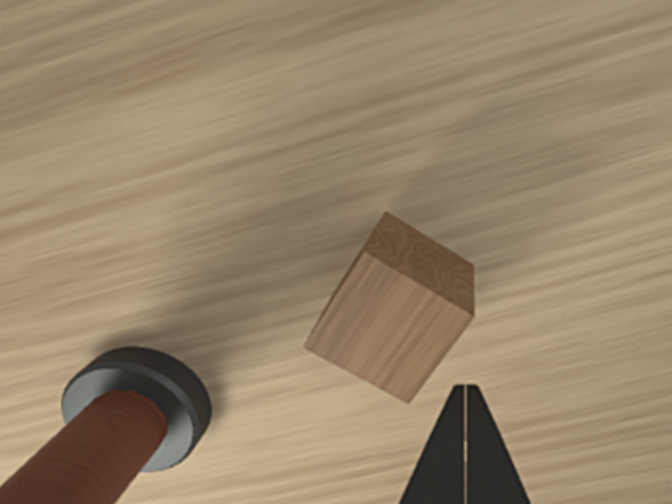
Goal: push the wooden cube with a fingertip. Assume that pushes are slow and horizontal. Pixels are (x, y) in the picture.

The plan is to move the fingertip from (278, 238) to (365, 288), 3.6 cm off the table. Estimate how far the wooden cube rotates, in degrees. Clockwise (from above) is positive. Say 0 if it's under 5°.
0
